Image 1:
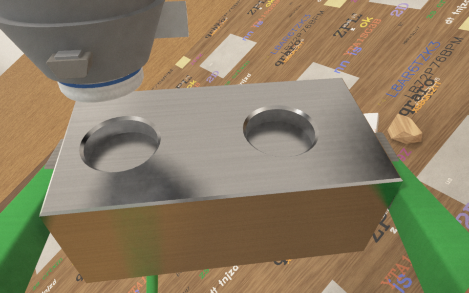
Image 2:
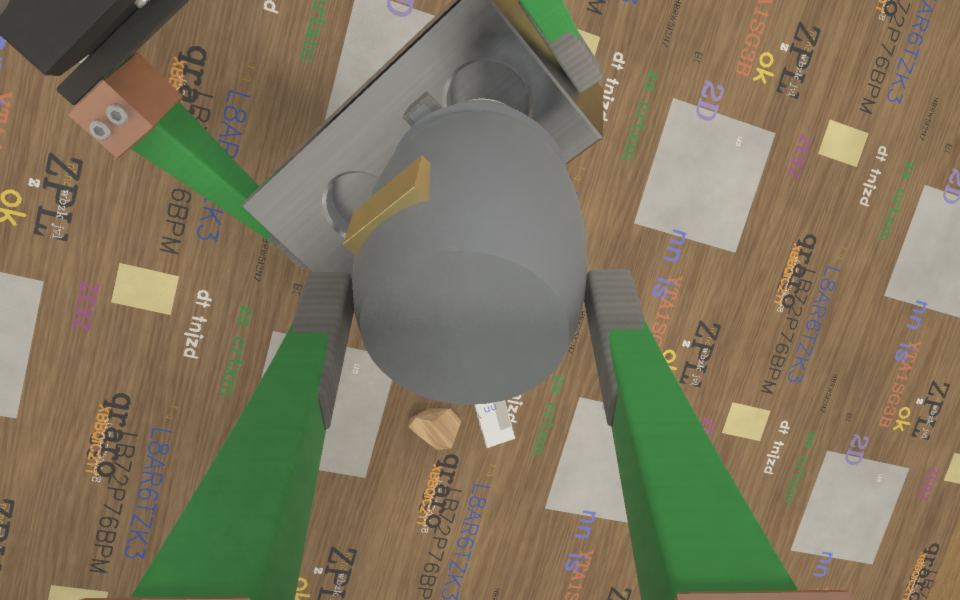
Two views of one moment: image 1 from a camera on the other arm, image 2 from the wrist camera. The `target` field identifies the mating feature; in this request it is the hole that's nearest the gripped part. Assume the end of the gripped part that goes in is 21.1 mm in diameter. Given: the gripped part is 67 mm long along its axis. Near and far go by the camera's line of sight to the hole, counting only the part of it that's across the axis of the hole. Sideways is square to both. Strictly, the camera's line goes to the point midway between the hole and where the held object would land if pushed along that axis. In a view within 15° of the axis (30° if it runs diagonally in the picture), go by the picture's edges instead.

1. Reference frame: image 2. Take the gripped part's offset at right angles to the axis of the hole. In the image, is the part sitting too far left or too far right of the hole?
Right
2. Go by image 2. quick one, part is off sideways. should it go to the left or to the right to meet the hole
to the left
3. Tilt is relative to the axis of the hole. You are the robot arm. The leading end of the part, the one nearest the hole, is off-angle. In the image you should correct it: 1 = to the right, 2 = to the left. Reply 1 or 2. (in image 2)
1
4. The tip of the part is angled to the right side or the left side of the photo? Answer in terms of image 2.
It is angled to the left side.
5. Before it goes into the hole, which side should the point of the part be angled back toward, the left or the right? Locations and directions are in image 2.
It should be angled back toward the right.
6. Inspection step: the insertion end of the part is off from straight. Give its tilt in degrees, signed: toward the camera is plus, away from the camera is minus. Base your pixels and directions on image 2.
4°
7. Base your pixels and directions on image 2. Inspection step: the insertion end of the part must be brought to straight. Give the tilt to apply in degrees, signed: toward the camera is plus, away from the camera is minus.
-4°
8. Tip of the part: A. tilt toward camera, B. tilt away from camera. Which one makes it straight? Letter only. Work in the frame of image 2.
B
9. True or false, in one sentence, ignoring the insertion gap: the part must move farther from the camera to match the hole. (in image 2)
False, it must not move farther from the camera.
